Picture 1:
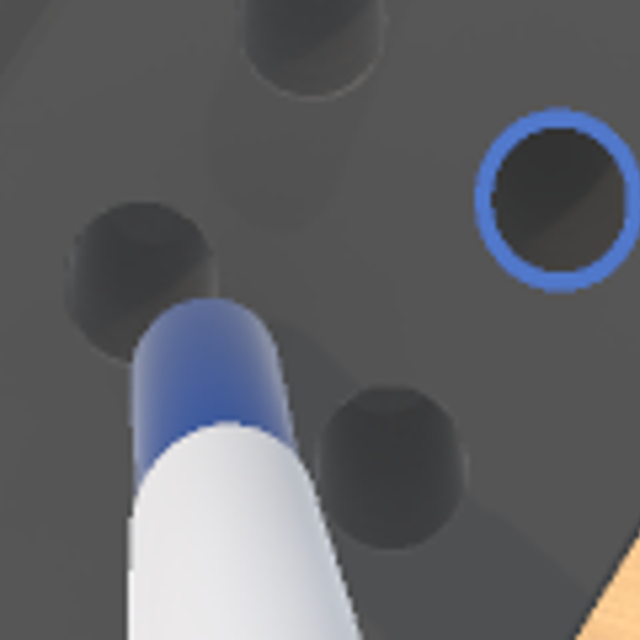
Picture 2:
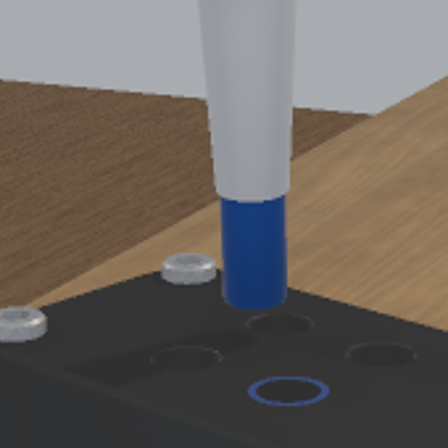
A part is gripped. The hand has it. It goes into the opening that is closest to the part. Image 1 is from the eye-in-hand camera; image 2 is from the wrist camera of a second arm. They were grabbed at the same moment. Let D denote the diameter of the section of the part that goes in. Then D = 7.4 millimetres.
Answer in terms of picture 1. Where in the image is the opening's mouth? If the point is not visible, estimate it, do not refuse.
(141, 283)

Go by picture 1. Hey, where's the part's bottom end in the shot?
(204, 375)

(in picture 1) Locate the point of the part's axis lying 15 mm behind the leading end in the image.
(227, 546)

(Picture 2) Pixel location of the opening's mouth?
(280, 324)

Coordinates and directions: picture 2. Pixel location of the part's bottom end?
(255, 296)

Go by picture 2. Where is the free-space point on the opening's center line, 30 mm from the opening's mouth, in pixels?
(277, 72)

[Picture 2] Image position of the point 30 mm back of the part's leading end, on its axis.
(248, 48)

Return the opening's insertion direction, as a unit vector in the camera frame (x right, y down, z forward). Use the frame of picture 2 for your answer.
[0.02, 0.97, 0.24]

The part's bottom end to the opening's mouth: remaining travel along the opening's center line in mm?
4.4 mm

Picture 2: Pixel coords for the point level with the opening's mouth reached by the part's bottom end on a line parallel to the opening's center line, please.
(256, 333)

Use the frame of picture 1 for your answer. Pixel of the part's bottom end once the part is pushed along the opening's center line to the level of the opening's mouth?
(208, 332)

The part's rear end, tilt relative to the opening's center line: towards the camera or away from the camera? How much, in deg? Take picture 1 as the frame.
towards, 1°

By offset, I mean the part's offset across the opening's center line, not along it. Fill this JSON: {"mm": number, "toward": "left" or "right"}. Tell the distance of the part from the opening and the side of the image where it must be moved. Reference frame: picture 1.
{"mm": 3.7, "toward": "left"}

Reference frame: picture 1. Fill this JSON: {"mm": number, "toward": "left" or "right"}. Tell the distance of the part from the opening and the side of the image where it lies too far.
{"mm": 3.7, "toward": "right"}

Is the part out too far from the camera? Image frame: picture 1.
Yes

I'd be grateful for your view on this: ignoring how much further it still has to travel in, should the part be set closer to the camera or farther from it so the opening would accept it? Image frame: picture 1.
closer

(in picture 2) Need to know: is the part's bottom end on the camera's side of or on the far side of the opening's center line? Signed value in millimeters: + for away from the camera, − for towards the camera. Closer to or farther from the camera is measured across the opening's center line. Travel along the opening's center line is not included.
-3.1

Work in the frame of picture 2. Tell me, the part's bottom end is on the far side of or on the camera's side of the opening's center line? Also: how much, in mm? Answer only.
camera's side, 3.1 mm
